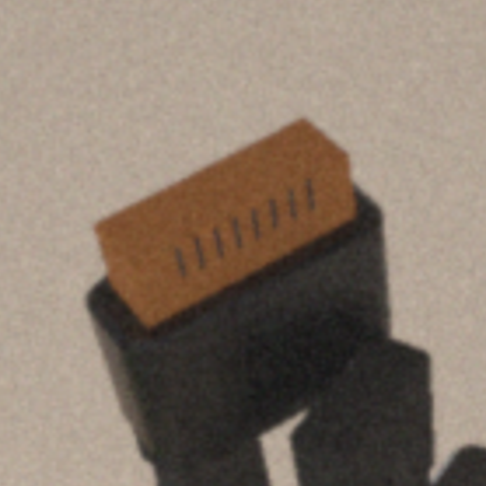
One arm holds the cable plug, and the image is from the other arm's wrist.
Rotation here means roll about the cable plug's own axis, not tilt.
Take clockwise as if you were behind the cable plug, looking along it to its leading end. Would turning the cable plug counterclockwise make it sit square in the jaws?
no

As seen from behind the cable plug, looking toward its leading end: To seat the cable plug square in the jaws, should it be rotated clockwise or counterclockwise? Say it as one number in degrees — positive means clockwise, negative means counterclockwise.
23

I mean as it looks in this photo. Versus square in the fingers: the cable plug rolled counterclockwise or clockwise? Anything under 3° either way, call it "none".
clockwise
